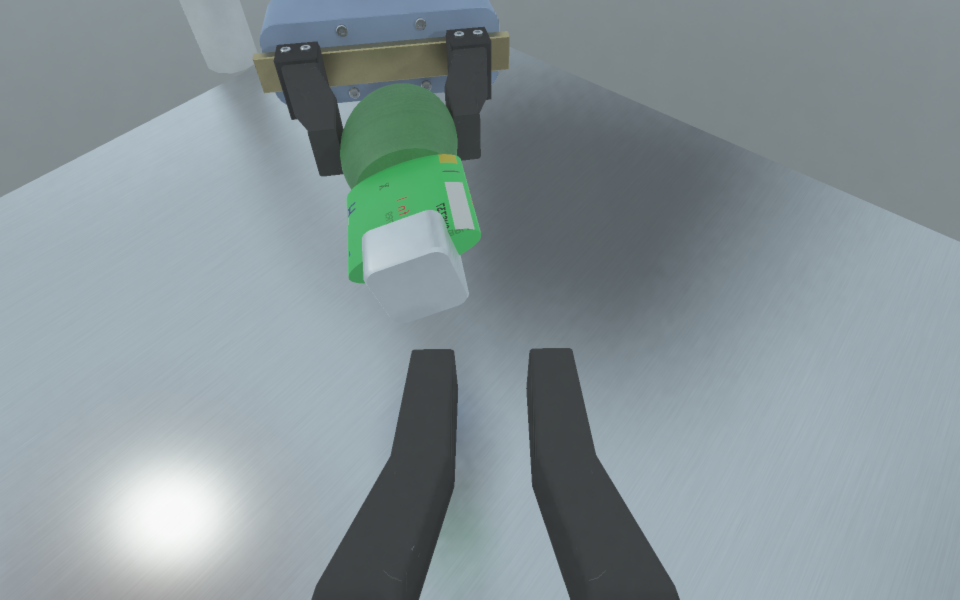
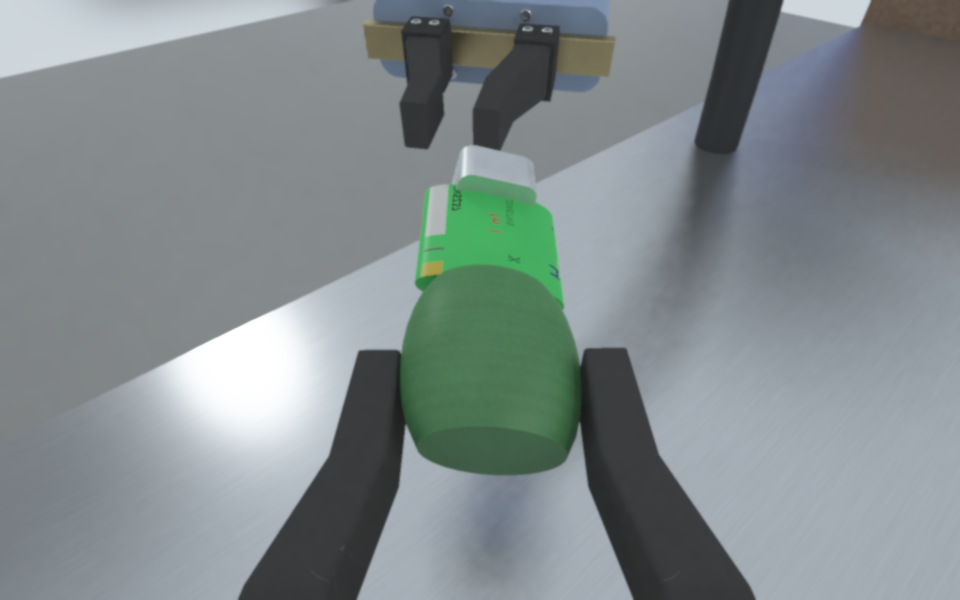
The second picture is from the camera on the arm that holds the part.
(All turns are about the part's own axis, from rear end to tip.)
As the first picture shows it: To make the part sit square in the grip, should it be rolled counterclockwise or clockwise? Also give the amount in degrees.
Clockwise, 16°
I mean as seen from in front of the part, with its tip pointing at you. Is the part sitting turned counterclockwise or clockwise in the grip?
Counterclockwise
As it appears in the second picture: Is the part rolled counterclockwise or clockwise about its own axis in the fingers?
Clockwise
